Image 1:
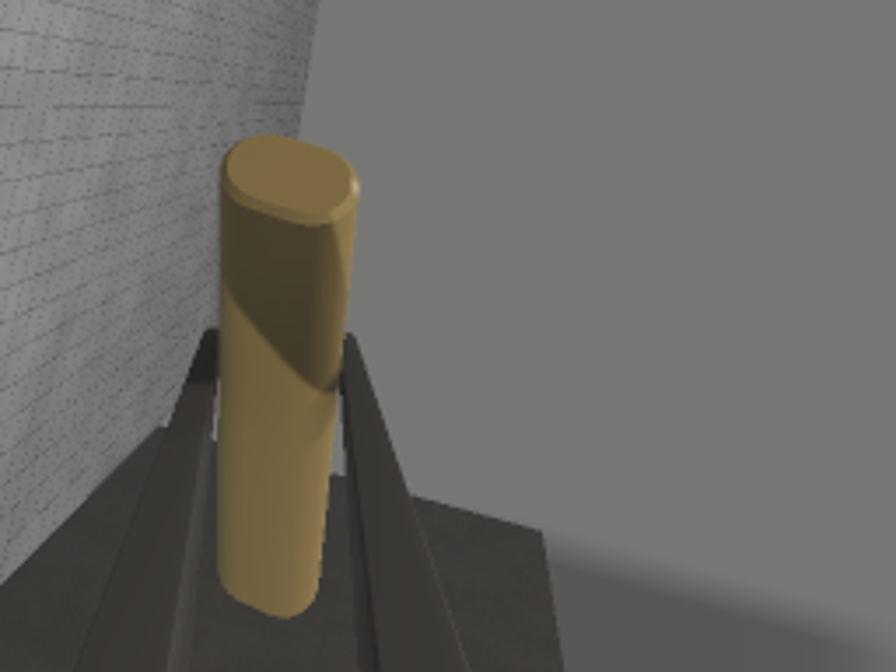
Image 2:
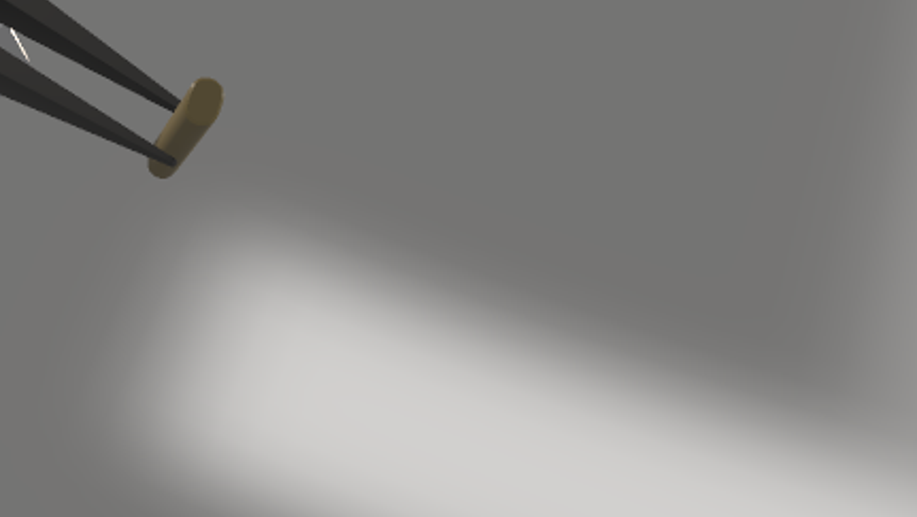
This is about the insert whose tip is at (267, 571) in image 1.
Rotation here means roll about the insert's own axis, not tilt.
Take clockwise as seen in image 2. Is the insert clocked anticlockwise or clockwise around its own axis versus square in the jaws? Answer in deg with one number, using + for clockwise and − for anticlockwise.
-18
